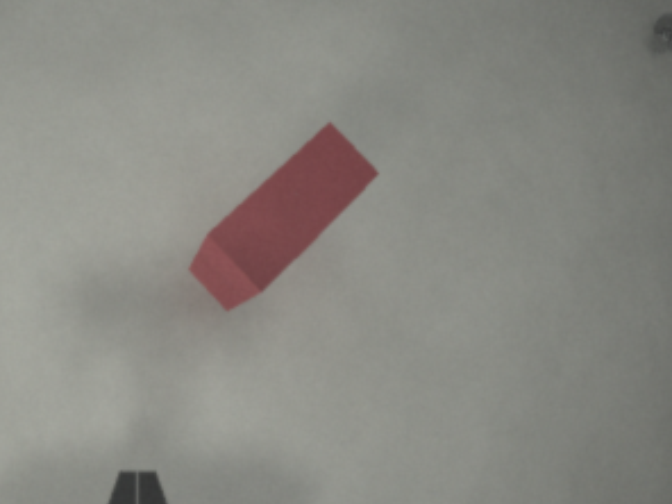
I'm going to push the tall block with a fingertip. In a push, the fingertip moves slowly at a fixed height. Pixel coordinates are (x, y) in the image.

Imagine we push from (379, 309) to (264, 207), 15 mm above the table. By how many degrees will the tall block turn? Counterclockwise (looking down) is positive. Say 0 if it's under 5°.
23
